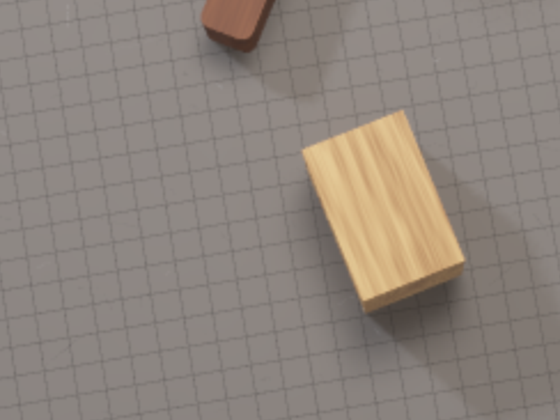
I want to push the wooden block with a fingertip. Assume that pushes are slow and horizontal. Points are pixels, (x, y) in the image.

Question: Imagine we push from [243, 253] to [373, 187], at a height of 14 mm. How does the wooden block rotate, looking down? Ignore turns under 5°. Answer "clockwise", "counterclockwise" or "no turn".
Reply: clockwise
